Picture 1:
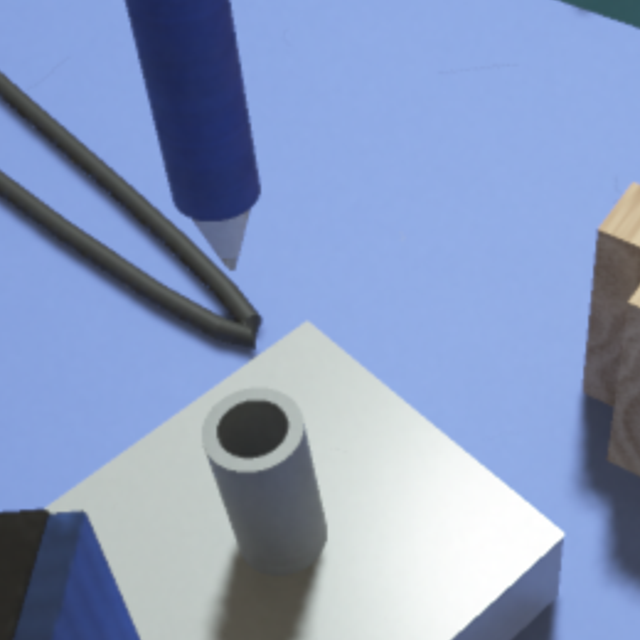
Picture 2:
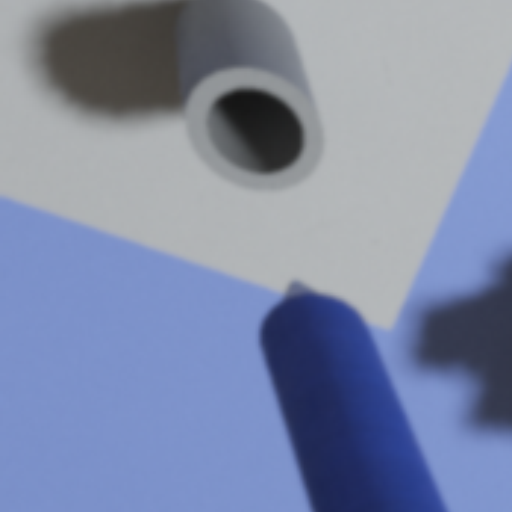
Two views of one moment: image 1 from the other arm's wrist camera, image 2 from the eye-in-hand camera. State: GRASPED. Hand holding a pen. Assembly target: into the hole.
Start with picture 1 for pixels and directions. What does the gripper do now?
Tilt the pen's rear end 2 degrees left and 3 degrees towards the camera, pivoting on its leading end. Move the pen 3.1 mm left and 1.4 mm away from the camera. Then guide it straight in.
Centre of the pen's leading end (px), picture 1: (231, 268)
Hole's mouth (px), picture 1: (252, 428)
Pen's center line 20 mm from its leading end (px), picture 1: (208, 149)
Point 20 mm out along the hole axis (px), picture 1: (230, 350)
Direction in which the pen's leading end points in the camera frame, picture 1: [-0.01, 0.65, 0.76]
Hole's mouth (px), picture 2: (256, 131)
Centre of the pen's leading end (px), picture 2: (295, 284)
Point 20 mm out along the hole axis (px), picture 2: (269, 192)
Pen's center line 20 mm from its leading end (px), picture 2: (327, 370)
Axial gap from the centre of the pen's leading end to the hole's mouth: 38.0 mm
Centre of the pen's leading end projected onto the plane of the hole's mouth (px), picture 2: (267, 156)
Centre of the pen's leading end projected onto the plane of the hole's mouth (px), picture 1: (273, 430)

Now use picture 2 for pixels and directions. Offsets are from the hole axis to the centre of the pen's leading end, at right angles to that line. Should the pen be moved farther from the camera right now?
No

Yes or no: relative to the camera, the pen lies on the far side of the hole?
Yes
